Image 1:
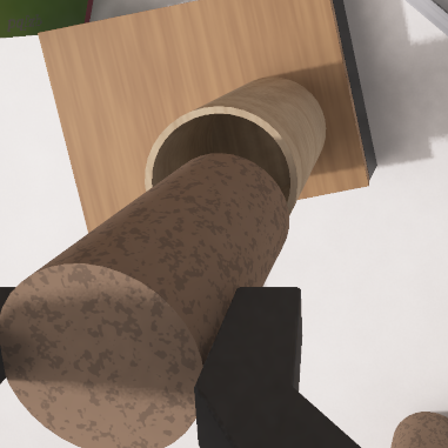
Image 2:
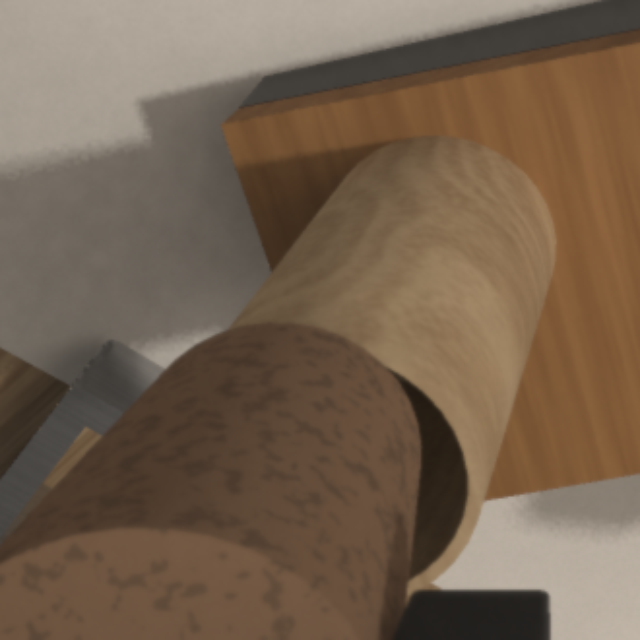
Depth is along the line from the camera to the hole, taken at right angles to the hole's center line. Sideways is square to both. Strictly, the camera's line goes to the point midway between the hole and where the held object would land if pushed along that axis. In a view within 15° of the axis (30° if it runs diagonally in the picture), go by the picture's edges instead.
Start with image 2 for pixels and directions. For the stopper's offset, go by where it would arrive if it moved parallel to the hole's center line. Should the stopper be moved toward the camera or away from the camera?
away from the camera
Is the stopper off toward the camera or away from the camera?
toward the camera
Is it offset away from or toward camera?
Toward
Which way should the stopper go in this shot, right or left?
It should go right.
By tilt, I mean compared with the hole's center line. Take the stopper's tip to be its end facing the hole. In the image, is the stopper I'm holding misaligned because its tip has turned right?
No
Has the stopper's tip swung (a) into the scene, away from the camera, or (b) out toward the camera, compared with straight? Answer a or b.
a
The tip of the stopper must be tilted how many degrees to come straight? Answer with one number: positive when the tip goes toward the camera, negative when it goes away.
+11°
